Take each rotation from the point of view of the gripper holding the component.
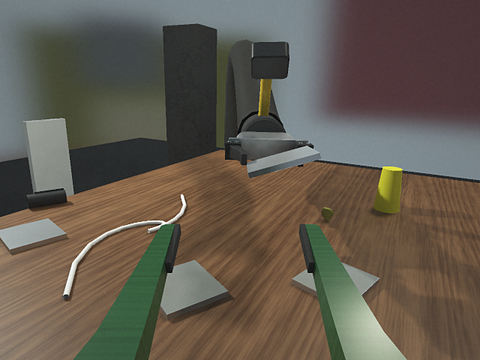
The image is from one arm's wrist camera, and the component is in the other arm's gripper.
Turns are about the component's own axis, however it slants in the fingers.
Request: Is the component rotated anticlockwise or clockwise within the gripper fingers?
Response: clockwise
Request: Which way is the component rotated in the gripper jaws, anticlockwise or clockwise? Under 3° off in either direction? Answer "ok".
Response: clockwise
